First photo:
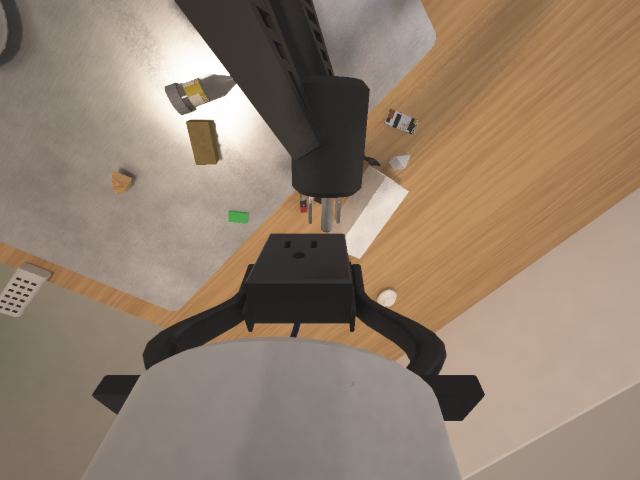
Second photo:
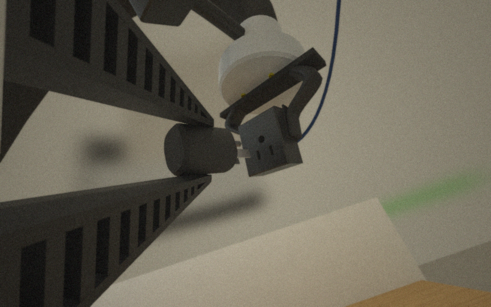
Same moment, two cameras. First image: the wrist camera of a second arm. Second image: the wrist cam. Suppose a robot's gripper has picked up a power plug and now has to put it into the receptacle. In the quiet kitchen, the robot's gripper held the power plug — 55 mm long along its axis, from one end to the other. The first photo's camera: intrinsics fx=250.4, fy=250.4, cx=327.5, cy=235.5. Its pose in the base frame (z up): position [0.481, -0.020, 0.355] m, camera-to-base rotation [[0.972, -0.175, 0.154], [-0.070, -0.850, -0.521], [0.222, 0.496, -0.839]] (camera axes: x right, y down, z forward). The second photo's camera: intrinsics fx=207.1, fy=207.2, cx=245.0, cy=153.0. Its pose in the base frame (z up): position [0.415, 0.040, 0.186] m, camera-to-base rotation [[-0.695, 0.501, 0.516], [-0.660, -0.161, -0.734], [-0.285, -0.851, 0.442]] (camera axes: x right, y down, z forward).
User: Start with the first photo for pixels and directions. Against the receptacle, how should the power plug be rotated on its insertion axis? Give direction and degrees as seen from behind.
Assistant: Clockwise 7.2°
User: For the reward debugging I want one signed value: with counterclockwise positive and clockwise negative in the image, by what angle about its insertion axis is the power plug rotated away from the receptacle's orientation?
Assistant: 7.2°
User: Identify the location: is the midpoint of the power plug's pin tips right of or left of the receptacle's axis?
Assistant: Right
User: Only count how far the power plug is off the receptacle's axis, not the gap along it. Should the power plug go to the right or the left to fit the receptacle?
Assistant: It should go to the left.
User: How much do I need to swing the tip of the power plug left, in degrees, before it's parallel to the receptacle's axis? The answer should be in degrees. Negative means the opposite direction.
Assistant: -1.8
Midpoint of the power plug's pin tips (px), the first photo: (324, 225)
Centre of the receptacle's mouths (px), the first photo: (299, 248)
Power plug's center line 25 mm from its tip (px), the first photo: (326, 168)
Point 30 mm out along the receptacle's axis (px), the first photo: (296, 184)
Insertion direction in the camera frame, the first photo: [0.00, 0.91, 0.42]
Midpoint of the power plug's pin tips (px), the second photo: (241, 150)
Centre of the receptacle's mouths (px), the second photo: (263, 146)
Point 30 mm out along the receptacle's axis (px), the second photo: (234, 144)
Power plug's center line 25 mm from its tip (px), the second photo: (215, 150)
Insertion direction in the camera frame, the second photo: [0.69, 0.02, 0.72]
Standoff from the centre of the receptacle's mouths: 11.7 mm
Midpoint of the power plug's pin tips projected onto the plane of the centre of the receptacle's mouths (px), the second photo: (252, 151)
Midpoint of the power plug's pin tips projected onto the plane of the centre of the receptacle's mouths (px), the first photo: (325, 248)
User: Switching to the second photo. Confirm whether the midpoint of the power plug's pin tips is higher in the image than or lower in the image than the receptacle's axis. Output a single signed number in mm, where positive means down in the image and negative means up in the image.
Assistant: +4.5
